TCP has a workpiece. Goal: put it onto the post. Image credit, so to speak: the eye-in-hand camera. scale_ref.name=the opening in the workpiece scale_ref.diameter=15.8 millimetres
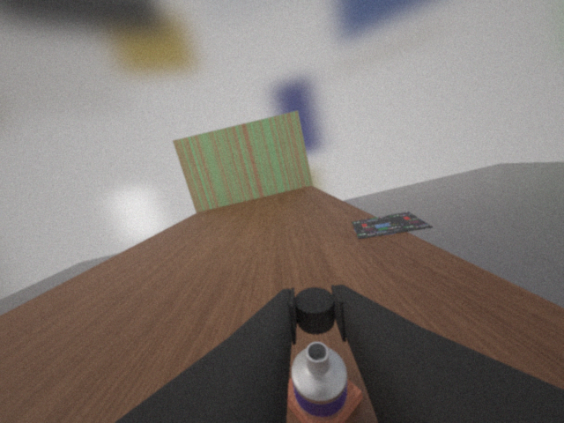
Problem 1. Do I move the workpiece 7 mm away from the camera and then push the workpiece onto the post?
Not yet. Swing the workpiece's tail end 3° toward the camera, pivoting on its leading end. Then make that move, and guide it straight on.
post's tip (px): [317, 351]
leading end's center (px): [315, 319]
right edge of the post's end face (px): [328, 351]
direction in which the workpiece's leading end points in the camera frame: [0.10, 0.94, 0.31]
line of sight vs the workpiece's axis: 47°
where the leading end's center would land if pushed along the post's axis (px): [318, 362]
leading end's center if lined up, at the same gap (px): [313, 309]
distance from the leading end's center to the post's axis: 7 mm
